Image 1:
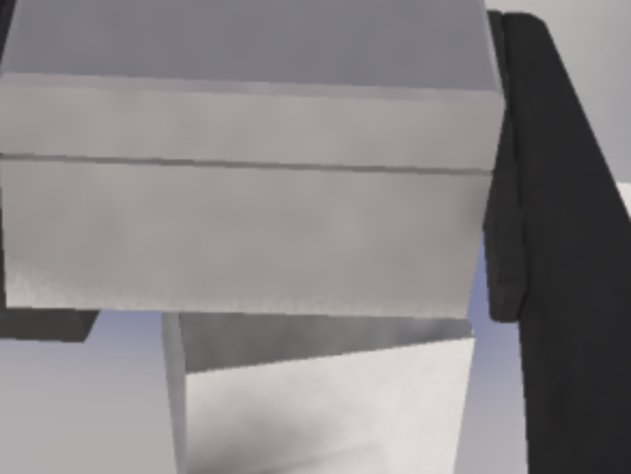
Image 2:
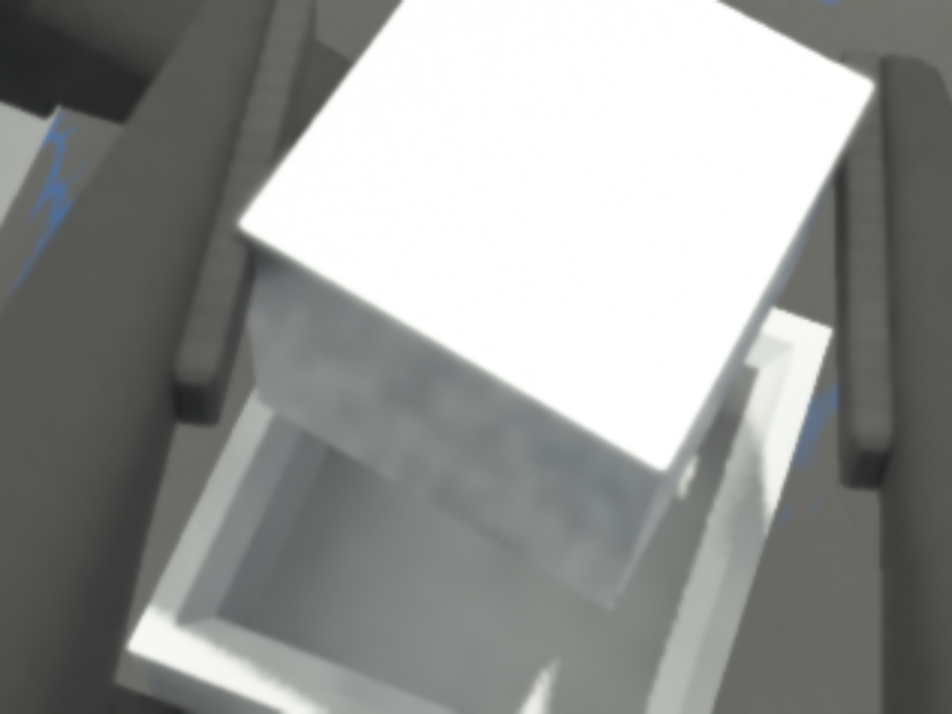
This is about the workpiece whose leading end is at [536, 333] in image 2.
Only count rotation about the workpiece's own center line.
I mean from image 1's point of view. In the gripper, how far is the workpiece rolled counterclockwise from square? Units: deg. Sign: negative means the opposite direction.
24
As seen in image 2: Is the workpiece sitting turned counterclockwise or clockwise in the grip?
Clockwise
